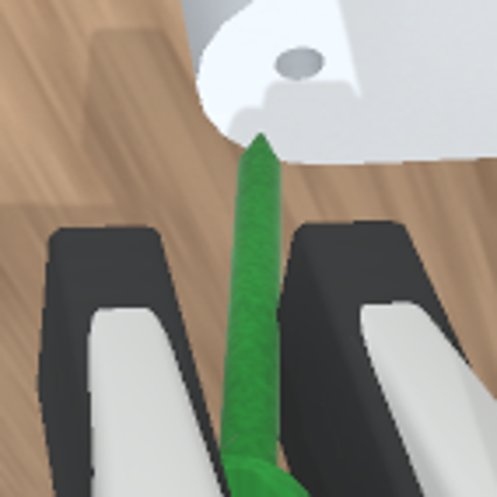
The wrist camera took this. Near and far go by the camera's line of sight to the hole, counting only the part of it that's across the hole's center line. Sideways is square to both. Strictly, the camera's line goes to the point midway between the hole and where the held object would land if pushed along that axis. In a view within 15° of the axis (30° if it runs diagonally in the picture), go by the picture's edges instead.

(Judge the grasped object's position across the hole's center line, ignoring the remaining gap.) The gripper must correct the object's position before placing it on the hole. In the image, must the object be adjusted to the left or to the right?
To the right

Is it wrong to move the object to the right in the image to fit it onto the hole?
No

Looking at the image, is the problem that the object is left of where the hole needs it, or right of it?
It's left of it.

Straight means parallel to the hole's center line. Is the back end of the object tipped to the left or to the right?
left

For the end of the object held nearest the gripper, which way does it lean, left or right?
left

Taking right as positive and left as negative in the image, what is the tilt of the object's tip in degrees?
7°

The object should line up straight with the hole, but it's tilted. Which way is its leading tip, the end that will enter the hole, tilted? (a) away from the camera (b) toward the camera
a

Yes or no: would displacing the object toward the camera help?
Yes

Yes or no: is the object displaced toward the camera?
No
